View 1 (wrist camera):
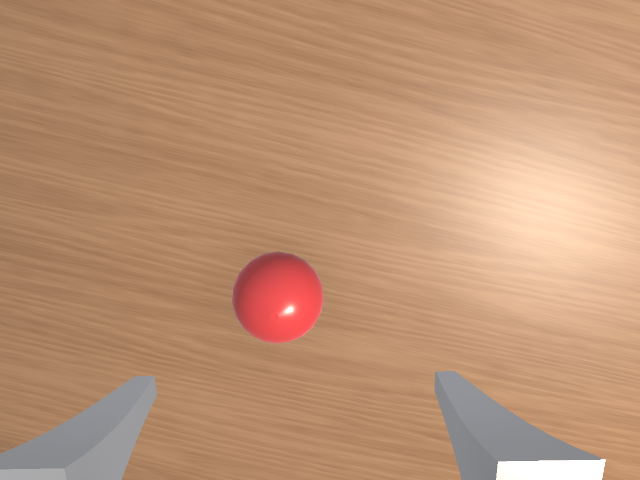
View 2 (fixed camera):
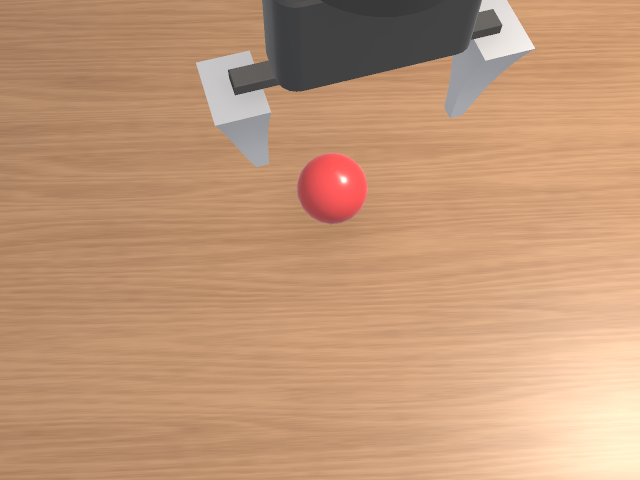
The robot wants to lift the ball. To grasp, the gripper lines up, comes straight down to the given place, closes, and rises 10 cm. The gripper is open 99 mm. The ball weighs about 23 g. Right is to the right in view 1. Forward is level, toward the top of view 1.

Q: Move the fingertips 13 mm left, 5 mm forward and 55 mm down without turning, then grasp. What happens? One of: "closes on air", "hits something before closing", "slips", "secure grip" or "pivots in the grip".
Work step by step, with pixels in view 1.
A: Open fingertips: (164, 305) and (380, 301)
Their height above the table: 25 mm
Way in: clear.
The fingers overlap it by 17 mm from their tips.
Width at the pads: 40 mm
Once gripped, the pads press on it about 10° from head-on.
Weight: about 23 g
Center of mass: (278, 297), 2 mm horizontally from the middle of where it's gripped
The pads can hold that.
Answer: secure grip
